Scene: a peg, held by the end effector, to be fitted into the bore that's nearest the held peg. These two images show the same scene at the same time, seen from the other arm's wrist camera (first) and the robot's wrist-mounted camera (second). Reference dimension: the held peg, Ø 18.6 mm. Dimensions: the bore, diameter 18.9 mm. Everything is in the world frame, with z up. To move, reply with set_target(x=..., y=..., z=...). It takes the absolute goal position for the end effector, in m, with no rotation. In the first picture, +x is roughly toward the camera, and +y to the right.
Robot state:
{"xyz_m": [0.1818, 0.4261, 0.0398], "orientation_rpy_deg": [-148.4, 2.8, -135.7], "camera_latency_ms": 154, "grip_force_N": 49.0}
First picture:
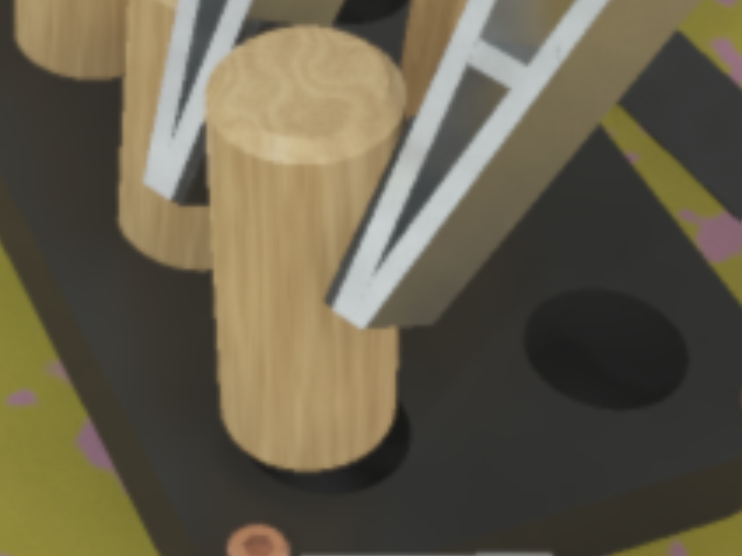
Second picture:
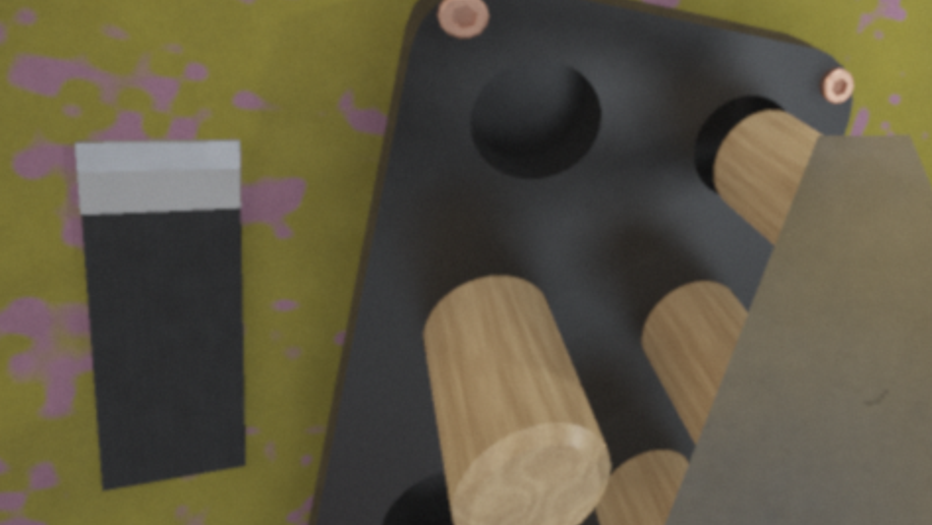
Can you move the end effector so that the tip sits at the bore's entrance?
set_target(x=0.1820, y=0.4280, z=0.0378)

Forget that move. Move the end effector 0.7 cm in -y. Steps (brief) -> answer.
Now at [0.1818, 0.4261, 0.0398]
Move by [0.0000, -0.0070, 0.0000]
x: 0.1818 + 0.0000 = 0.1818
y: 0.4261 - 0.0070 = 0.4191
z: 0.0398 + 0.0000 = 0.0398
=> set_target(x=0.1818, y=0.4191, z=0.0398)
